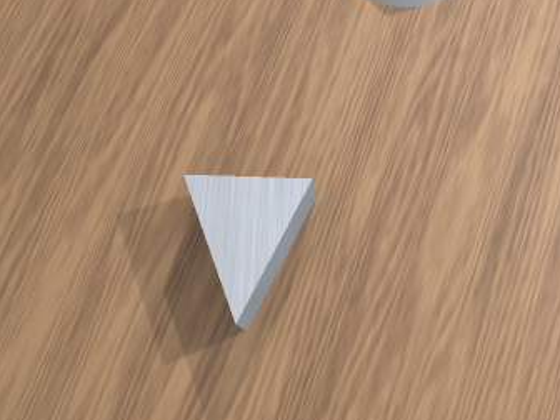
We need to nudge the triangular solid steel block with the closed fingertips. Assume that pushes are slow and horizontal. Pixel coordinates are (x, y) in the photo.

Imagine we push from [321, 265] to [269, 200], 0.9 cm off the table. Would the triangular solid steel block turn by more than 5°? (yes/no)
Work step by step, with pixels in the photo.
In the photo, it goes mostly up.
The center of mass is at [249, 231].
The push's line passes right of the center of mass.
Pushing up, right of the center of mass, turns it counterclockwise.
Answer: yes
